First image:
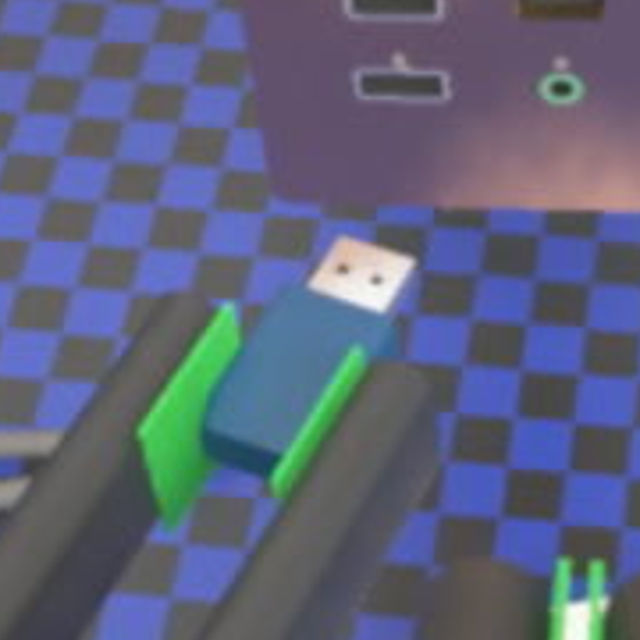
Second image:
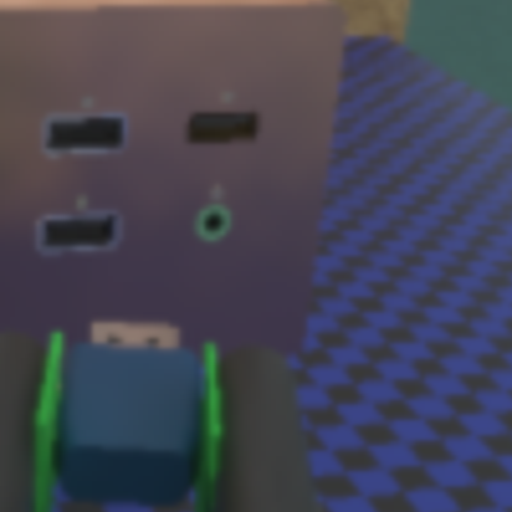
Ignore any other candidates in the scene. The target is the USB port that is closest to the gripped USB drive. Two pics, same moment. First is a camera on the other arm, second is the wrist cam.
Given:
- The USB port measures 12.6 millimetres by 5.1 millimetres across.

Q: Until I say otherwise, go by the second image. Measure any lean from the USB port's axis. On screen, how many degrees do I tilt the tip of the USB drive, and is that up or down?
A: 4°, up
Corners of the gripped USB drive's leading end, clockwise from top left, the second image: (93, 321), (175, 326), (173, 354), (91, 349)
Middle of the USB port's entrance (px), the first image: (401, 85)
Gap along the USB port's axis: 30.3 mm
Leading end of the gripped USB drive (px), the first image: (379, 257)
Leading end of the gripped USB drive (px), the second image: (133, 337)
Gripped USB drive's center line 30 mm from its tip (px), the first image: (280, 410)
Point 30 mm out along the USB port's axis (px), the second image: (141, 312)
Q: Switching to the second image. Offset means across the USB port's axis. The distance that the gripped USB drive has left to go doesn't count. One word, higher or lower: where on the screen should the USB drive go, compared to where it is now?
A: higher
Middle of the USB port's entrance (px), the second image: (79, 232)
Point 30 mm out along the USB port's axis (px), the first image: (384, 239)
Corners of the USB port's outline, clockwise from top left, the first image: (358, 72), (442, 74), (444, 97), (361, 96)
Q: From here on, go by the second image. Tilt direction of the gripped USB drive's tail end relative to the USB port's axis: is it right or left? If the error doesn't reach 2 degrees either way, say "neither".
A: Left
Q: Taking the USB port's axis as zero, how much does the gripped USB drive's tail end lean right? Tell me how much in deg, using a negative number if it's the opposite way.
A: -21
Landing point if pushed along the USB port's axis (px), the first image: (396, 103)
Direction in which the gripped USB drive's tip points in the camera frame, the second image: [0.01, -0.34, 0.94]
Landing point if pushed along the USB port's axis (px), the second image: (71, 254)
